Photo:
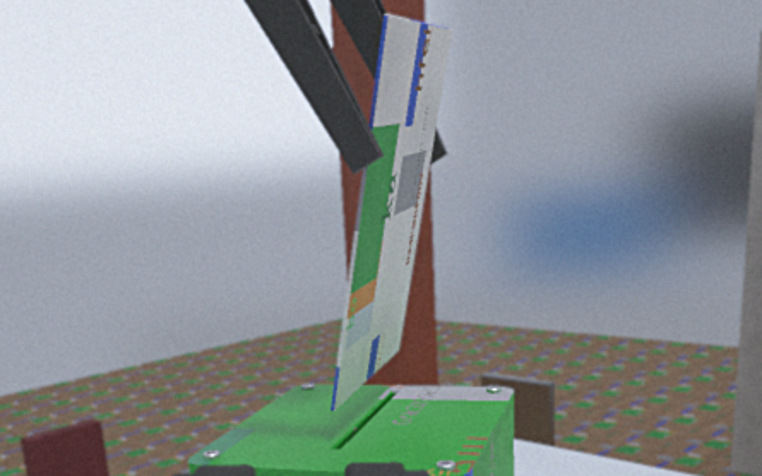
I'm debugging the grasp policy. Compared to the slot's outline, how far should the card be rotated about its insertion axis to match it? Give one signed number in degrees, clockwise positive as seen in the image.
-2°

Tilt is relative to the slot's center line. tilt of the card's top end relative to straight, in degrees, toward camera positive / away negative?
+8°

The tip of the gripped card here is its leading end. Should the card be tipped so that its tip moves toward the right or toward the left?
Its tip should move toward the right.

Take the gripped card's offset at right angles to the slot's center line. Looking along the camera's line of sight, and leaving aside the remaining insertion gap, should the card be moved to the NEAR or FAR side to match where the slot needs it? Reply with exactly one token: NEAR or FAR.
NEAR
